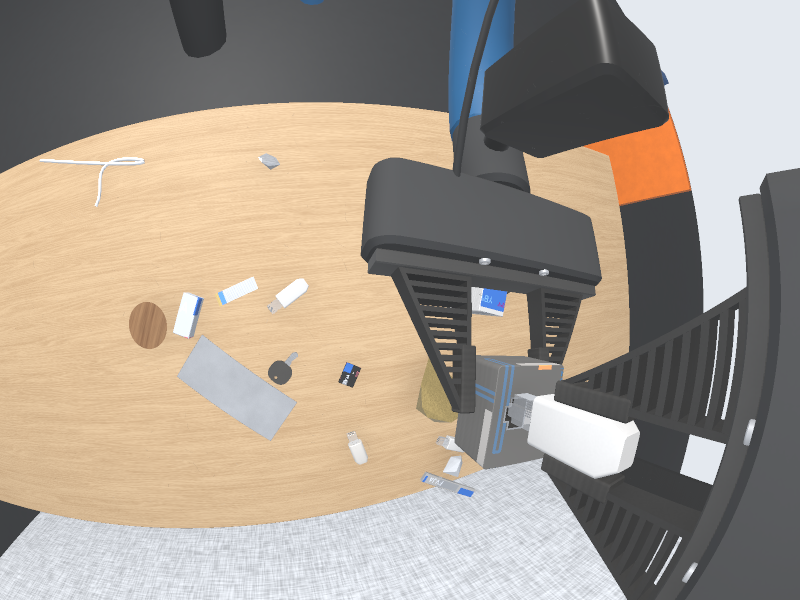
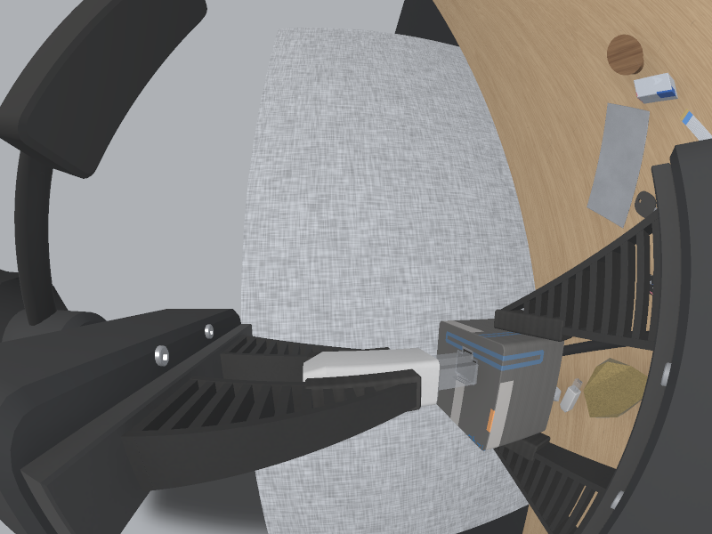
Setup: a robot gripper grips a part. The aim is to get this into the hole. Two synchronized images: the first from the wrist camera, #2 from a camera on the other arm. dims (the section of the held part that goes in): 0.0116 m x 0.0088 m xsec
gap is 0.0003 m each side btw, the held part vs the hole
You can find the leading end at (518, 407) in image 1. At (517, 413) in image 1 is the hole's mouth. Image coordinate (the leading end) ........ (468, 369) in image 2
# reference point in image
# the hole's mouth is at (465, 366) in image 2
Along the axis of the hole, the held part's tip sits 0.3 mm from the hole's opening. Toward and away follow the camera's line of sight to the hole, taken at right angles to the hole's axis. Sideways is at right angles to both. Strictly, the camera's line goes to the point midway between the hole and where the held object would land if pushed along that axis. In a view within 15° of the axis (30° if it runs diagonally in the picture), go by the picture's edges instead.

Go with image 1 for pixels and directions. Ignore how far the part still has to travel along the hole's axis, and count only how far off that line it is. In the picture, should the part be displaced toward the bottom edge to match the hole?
Yes
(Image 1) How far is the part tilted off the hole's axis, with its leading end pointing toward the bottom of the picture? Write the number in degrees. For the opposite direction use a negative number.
1.2
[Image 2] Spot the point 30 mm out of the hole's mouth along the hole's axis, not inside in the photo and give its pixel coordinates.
(379, 373)
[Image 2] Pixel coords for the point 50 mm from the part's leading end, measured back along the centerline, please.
(312, 381)
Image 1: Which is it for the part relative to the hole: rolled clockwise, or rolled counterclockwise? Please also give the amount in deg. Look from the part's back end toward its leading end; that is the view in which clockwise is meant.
Counterclockwise, 1.8°
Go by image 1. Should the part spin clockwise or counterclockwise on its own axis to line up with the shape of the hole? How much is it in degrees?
Clockwise, 1.8°
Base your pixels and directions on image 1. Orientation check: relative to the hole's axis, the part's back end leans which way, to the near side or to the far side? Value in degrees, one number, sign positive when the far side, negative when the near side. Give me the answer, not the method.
0.7
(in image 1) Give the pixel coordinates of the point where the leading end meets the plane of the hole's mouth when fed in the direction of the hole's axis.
(518, 407)
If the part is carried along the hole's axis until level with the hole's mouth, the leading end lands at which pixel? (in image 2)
(469, 369)
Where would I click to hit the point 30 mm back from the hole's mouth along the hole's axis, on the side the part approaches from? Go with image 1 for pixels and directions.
(570, 438)
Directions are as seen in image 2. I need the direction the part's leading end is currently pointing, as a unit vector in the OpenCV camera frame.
[0.99, 0.02, 0.16]
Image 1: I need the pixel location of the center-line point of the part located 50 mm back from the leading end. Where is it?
(622, 449)
